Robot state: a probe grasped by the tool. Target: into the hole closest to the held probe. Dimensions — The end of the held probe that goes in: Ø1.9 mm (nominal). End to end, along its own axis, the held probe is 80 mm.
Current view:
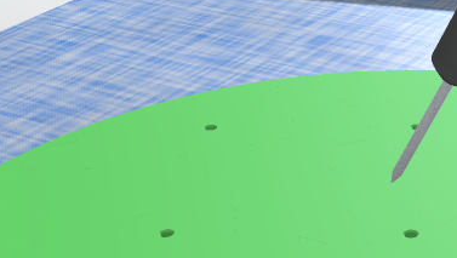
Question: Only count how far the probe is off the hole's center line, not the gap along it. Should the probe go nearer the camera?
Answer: Yes
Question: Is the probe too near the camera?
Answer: No
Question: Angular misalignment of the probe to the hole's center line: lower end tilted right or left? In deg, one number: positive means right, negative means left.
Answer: -23
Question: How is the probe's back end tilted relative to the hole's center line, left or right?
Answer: right
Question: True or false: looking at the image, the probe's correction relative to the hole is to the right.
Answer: True
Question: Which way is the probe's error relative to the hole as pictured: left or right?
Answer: Left
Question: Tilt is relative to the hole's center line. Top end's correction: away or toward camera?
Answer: away
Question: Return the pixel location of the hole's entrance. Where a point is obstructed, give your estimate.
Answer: (410, 233)
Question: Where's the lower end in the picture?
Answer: (391, 182)
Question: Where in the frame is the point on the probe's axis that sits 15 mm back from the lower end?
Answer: (423, 126)
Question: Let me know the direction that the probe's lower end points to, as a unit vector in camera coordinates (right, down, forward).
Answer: [-0.35, 0.62, 0.70]
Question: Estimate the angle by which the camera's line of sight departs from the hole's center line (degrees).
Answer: 59
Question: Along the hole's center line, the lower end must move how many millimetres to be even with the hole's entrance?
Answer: 8 mm
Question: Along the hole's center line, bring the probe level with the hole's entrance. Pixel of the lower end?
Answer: (392, 223)
